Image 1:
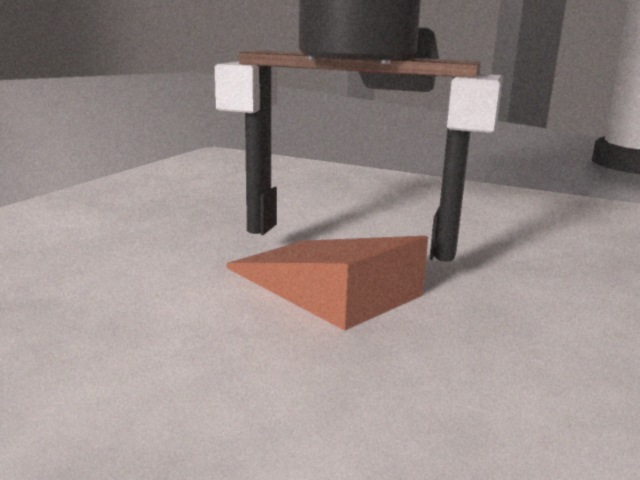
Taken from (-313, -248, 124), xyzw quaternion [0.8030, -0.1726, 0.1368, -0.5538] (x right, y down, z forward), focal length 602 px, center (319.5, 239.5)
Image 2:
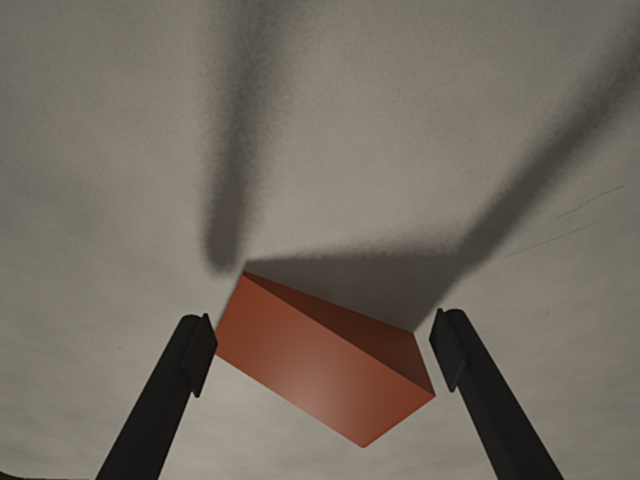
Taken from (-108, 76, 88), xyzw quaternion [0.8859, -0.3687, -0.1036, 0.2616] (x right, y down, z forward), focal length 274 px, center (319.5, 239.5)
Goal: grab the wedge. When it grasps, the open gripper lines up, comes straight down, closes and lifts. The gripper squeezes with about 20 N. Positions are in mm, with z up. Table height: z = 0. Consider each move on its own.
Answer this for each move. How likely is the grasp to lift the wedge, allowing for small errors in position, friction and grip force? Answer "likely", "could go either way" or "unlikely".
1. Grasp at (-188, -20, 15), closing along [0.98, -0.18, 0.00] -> could go either way
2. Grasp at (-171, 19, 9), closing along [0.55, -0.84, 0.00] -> unlikely
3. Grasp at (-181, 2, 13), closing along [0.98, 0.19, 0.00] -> likely
